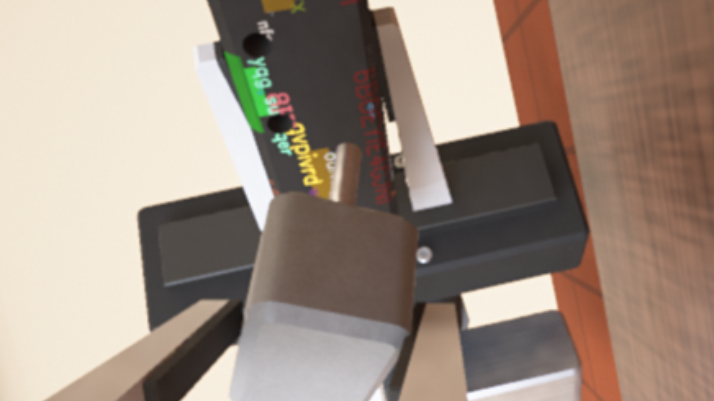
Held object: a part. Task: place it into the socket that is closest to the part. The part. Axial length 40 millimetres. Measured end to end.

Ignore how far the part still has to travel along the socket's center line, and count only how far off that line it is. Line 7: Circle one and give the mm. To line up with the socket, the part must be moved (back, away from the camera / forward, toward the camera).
Forward, toward the camera, 3.2 mm

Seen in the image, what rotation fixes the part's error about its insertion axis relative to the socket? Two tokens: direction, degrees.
anticlockwise 21

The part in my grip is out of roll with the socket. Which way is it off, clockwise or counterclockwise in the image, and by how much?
Clockwise, by 21°.

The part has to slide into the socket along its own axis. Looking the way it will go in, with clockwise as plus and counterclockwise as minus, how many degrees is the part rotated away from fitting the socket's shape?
+21°

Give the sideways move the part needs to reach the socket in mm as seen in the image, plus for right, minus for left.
-9.6 mm

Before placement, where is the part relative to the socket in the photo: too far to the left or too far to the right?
It's too far to the right.

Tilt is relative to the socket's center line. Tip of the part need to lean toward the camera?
No

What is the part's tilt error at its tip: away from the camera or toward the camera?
The tip is off by 5° toward the camera.

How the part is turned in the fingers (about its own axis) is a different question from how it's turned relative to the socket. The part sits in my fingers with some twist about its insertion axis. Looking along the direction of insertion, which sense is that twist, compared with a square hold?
Clockwise

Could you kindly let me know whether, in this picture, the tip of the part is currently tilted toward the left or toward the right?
The tip is tilted toward the right.

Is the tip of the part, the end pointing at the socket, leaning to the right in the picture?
Yes
